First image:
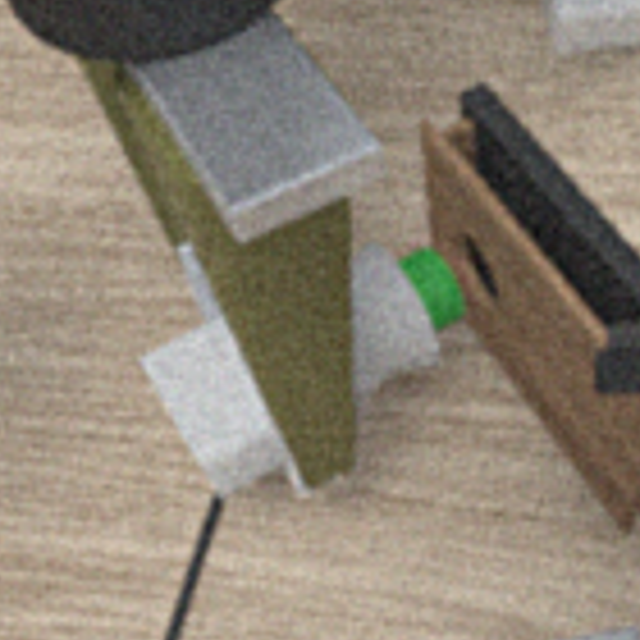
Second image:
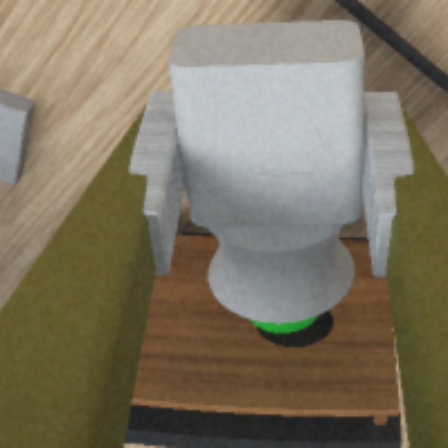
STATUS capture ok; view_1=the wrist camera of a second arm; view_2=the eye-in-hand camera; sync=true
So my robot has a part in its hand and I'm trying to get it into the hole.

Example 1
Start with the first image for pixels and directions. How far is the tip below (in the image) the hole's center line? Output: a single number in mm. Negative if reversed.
-1.1
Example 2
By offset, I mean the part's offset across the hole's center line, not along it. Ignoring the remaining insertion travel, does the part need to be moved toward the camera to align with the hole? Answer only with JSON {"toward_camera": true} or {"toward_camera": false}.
{"toward_camera": false}
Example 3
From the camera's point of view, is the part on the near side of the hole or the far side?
The near side.
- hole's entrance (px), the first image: (476, 271)
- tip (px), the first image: (444, 282)
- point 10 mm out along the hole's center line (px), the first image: (443, 287)
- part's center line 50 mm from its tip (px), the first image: (269, 378)
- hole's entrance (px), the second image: (294, 315)
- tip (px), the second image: (283, 304)
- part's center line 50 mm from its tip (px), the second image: (272, 144)
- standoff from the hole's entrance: 10.8 mm
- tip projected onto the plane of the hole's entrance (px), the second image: (283, 330)
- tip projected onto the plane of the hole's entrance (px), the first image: (481, 264)
